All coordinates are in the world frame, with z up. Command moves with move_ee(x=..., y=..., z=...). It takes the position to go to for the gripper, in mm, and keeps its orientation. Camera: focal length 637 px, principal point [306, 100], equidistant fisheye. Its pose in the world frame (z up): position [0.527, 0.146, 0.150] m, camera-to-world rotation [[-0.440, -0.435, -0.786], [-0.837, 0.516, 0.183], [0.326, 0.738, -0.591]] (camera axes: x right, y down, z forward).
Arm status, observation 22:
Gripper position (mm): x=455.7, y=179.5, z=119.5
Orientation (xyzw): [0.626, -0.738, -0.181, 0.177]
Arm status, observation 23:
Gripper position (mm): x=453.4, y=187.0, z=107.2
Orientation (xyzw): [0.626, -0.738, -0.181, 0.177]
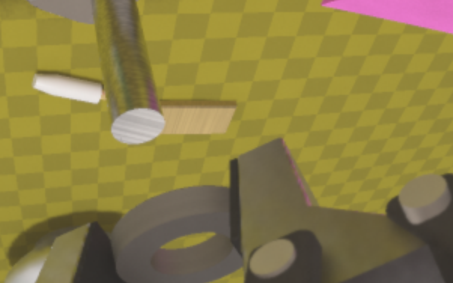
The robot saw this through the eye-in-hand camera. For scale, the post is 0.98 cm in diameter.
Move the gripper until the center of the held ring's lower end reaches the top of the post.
move_ee(x=447.5, y=194.6, z=79.9)
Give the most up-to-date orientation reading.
[0.626, -0.738, -0.181, 0.177]
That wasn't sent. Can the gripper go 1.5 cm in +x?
move_ee(x=468.4, y=187.0, z=107.2)
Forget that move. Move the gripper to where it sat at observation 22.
move_ee(x=455.7, y=179.5, z=119.5)
